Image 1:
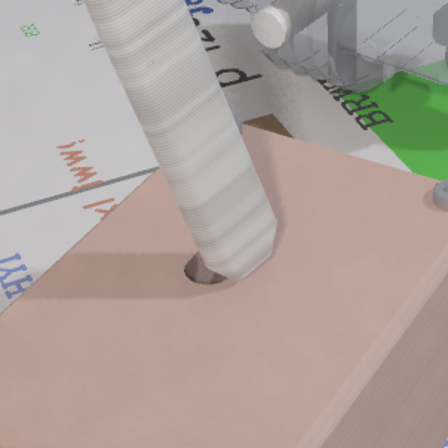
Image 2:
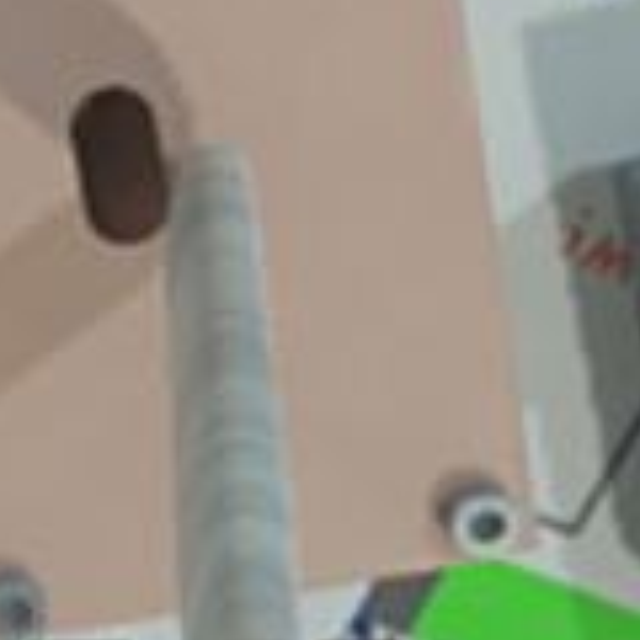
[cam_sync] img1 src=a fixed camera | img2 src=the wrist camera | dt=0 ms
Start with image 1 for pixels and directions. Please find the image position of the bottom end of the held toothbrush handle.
(250, 263)

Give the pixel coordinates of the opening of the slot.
(222, 254)

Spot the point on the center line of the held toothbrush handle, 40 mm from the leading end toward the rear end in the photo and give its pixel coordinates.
(149, 33)

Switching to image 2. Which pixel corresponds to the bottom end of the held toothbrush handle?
(204, 184)

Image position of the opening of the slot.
(120, 166)

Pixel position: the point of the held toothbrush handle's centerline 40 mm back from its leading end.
(229, 498)

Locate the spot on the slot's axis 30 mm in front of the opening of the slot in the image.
(211, 300)

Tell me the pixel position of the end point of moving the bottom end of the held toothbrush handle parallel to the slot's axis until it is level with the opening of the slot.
(197, 175)

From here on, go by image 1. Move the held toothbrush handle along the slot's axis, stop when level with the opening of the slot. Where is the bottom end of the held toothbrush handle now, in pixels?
(251, 275)

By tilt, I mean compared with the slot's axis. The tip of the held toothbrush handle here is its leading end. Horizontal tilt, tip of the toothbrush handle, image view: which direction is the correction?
Left

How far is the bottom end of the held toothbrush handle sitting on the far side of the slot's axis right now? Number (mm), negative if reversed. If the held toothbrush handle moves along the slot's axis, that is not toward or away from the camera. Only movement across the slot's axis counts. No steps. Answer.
-5

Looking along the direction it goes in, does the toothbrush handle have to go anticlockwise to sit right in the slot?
Yes

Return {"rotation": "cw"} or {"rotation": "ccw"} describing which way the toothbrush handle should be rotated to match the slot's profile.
{"rotation": "ccw"}

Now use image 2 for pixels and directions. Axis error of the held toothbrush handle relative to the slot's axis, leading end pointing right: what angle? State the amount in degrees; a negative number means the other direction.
+10

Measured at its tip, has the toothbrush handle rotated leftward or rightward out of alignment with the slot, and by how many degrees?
Rightward, 10°

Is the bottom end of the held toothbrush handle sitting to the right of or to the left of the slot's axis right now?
Right

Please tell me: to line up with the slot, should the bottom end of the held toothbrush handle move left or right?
Left
